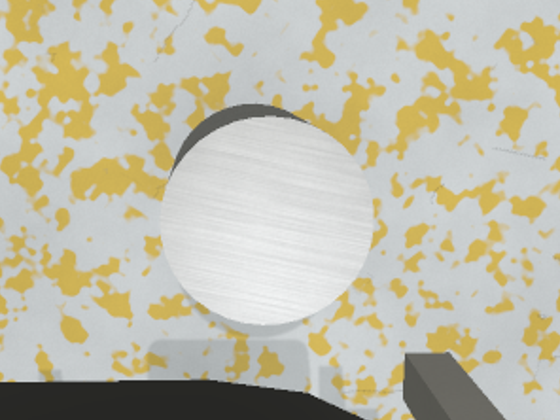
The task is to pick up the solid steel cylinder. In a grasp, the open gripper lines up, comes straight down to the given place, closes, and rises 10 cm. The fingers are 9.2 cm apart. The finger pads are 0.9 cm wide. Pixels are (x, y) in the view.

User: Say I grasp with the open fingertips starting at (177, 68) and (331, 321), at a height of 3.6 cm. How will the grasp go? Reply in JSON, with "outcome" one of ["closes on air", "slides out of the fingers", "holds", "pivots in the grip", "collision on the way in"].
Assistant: {"outcome": "holds"}
